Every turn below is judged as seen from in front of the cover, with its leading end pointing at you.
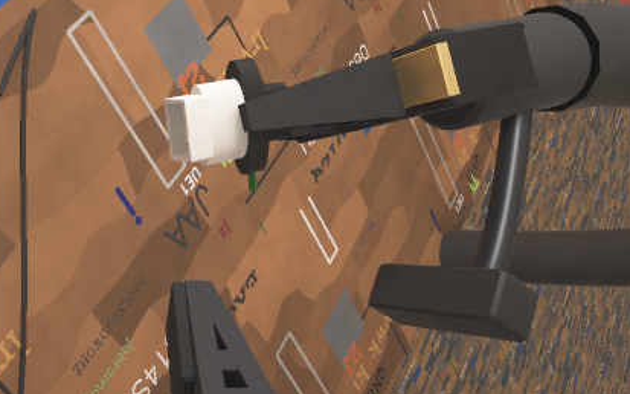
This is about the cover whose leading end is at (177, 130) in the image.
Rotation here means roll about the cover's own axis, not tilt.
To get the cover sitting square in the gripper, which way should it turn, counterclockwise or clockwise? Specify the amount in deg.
Counterclockwise, 13.2 degrees
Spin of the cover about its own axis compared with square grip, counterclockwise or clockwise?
Clockwise
